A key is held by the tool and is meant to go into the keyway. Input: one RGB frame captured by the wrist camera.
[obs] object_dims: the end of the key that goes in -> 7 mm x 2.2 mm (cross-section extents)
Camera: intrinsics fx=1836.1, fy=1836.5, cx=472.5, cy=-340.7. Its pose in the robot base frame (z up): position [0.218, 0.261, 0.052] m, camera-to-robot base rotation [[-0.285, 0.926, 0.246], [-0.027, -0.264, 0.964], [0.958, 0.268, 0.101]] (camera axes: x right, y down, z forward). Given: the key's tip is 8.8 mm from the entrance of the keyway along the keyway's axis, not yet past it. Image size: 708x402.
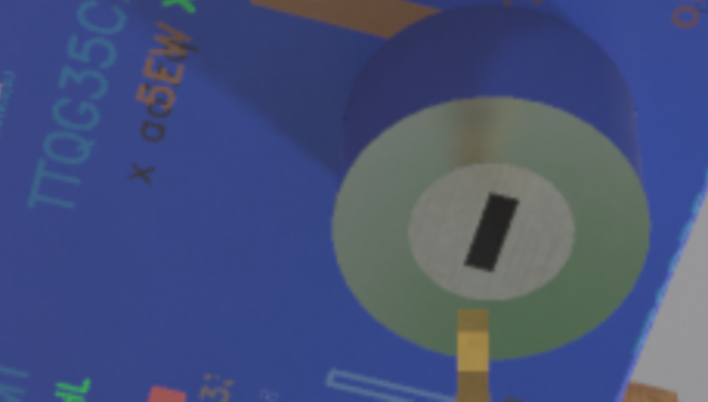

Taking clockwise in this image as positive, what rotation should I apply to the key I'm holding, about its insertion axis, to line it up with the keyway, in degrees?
+17°
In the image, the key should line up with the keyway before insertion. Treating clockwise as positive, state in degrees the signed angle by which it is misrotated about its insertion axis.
-17°
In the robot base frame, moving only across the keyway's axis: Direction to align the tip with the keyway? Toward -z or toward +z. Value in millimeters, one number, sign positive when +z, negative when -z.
+1.1
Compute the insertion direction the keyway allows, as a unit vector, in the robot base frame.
[-0.09, 1.00, 0.00]
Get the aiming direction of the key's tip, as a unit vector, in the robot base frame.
[-0.09, 1.00, 0.00]
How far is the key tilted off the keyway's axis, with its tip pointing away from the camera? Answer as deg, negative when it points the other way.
0
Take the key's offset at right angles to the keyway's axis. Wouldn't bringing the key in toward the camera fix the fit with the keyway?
Yes
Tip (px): (473, 320)
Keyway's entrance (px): (491, 232)
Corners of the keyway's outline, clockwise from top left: (489, 191), (520, 199), (492, 272), (463, 265)
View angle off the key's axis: 40 deg
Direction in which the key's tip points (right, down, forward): [0.00, -0.35, 0.94]
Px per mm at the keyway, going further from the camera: 10.6
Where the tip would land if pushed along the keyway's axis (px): (473, 243)
